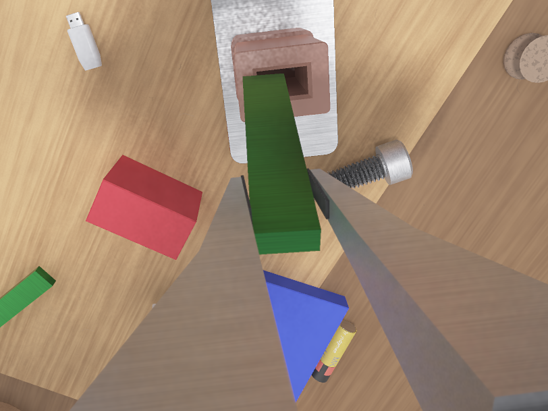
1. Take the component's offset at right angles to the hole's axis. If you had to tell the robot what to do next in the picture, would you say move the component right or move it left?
I'd say move it right.
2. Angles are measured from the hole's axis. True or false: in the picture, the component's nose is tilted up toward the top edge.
True
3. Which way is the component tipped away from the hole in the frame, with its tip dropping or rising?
rising
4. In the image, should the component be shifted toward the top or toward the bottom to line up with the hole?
Toward the bottom
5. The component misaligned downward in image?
No
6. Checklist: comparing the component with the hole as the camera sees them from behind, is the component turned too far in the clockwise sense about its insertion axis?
Yes
